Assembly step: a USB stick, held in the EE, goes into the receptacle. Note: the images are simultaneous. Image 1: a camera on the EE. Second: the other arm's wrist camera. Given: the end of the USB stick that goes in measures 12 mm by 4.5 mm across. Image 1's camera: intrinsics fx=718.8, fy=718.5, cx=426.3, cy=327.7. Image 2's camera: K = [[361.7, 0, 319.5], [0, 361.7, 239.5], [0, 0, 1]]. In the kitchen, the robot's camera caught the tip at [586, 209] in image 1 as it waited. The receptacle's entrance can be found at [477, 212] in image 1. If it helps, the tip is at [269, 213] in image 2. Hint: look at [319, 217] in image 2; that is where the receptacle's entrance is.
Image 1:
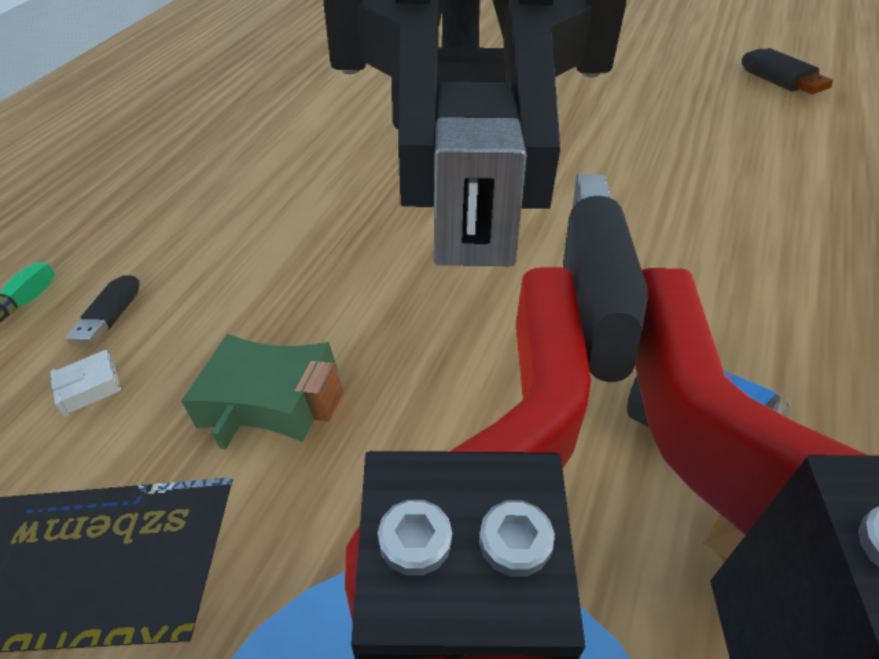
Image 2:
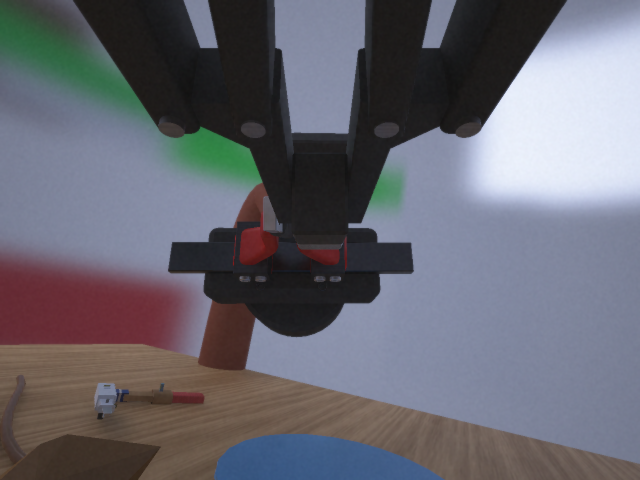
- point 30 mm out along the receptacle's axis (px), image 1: [484, 321]
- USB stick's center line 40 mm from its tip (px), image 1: [613, 342]
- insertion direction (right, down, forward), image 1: [0.02, -0.62, 0.79]
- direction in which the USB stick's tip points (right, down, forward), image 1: [0.11, -0.52, 0.84]
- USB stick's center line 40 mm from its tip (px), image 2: [289, 223]
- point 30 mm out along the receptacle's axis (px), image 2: [319, 232]
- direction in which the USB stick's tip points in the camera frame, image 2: [-0.08, -0.04, -1.00]
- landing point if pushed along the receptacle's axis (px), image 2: [269, 212]
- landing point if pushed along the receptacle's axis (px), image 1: [584, 203]
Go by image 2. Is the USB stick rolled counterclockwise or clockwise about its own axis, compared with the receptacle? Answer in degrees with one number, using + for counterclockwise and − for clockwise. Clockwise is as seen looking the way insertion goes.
0
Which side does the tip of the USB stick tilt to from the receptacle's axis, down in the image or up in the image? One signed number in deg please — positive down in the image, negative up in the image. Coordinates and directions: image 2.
+6
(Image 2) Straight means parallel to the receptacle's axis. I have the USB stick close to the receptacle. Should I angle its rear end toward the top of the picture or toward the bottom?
Bottom
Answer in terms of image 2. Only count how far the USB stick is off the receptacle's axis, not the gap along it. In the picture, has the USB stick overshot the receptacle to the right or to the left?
It has overshot to the left.
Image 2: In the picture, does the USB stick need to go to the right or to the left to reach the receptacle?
It needs to go to the right.
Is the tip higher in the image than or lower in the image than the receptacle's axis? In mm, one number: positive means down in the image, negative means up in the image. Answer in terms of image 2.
-1.8
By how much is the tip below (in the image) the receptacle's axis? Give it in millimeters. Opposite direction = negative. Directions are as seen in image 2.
-1.8
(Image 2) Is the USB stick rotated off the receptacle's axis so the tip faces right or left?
left
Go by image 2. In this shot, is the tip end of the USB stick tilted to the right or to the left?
It's tilted to the left.
